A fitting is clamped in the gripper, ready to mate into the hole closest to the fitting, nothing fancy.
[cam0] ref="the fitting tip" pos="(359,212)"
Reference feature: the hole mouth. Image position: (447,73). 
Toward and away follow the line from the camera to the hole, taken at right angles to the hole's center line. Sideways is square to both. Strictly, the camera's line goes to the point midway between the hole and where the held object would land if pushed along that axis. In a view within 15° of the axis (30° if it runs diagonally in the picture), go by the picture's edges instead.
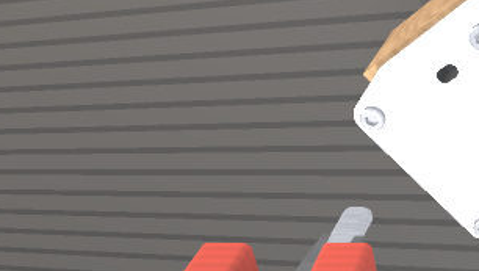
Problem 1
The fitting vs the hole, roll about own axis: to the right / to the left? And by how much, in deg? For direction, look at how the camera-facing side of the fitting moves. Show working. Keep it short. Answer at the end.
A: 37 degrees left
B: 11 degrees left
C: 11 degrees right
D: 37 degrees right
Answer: Across its tip, its midline runs from (347,212) to (371,213)
Matched to the hole, that would run from (351,218) to (368,207)
So it's rolled about 37° to the right
So: D

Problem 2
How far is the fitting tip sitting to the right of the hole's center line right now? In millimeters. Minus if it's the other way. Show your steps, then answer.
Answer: Tip at (359,212), hole at (447,73)
Gap along the axis ≈ 61.5 mm
Pushed straight in, it lands at (430,68)
Its miss has a component of 17.4 px to the left
Scale that way ≈ 3.94 px/mm
Offset = 17.4 / 3.94 = 4.4 mm
So: -4.4

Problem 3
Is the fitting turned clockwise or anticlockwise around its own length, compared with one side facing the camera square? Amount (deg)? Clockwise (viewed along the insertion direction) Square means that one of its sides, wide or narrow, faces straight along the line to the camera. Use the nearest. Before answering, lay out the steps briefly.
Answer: Across its tip, its midline runs from (347,212) to (371,213)
Square to the camera, that would run from (348,207) to (371,218)
So it's rolled about 31° anticlockwise
So: anticlockwise, 31 degrees
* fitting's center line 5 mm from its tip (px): (349,230)
